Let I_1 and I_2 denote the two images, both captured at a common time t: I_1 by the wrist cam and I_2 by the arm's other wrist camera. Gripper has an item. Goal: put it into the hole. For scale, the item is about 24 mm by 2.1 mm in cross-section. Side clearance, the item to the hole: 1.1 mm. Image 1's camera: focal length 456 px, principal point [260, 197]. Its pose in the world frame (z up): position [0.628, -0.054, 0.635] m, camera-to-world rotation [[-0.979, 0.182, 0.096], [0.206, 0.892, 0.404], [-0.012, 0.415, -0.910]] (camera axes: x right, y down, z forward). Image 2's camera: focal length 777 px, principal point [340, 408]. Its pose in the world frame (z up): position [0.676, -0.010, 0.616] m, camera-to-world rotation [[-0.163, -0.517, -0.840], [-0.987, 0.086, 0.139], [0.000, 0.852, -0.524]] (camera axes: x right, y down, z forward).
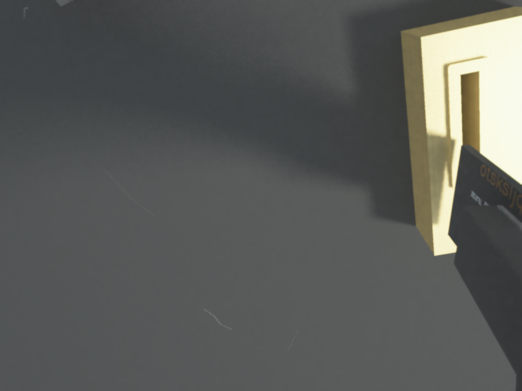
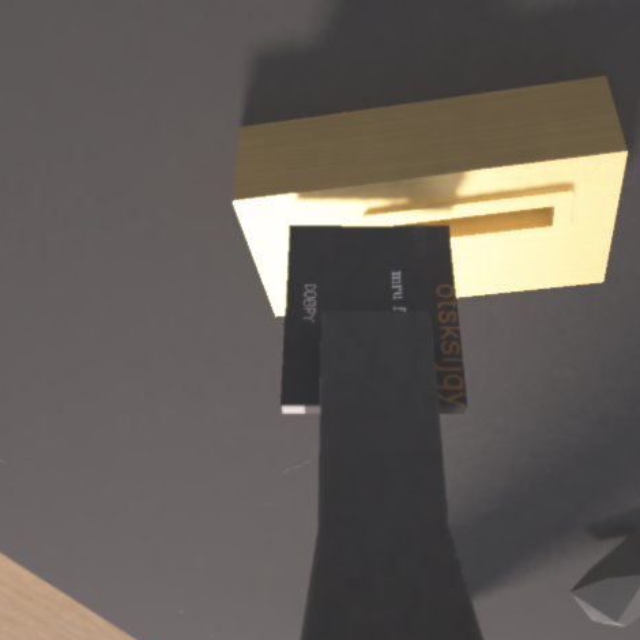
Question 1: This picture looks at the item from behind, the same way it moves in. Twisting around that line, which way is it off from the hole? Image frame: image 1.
Clockwise.

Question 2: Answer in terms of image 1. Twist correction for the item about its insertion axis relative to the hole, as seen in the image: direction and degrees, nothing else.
counterclockwise 9.7°

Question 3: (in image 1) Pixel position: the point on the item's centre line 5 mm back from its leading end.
[466, 199]

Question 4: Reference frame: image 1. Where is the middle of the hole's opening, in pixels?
[470, 127]

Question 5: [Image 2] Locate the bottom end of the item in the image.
[368, 229]

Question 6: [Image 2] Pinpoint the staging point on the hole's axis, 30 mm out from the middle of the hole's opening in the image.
[486, 389]

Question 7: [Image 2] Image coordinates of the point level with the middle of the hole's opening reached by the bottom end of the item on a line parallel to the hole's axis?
[368, 217]

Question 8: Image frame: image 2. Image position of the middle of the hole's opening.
[467, 226]

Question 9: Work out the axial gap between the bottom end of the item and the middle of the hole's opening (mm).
2.5 mm

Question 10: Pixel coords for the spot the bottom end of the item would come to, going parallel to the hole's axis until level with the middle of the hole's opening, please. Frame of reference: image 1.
[454, 187]

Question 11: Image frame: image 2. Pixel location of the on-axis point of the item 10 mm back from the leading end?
[370, 279]

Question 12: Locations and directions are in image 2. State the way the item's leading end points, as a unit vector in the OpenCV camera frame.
[0.00, -0.85, 0.52]

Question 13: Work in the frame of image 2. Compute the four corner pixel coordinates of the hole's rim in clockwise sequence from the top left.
[381, 226], [554, 205], [552, 226], [384, 245]

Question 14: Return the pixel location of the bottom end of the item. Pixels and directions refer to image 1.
[457, 191]

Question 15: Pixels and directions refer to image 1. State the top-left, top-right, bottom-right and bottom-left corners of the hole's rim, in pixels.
[460, 74], [479, 70], [480, 176], [463, 179]

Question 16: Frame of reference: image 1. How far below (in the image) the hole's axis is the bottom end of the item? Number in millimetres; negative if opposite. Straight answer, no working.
15.4

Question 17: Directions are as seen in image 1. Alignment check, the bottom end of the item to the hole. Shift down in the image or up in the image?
Up
